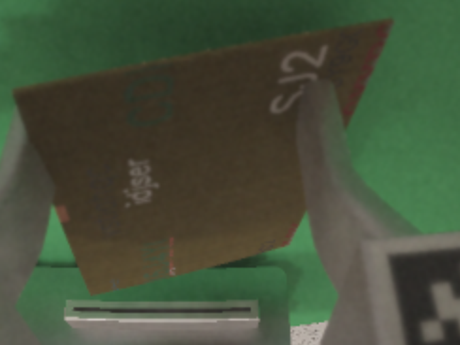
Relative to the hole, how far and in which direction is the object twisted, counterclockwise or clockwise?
It's twisted 16° counterclockwise.
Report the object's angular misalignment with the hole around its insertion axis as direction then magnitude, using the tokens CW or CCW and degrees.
CCW 16
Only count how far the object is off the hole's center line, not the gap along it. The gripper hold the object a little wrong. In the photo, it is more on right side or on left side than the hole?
Right side
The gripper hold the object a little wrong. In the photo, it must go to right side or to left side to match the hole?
Left side
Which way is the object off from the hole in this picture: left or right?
right
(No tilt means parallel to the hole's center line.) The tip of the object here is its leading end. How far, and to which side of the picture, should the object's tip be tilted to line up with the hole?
4° to the right
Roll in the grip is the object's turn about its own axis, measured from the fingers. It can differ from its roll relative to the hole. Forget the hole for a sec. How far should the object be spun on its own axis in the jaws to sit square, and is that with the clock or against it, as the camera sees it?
16 degrees with the clock
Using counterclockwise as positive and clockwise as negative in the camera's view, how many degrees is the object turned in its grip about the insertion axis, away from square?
+16°
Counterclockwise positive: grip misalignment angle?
+16°
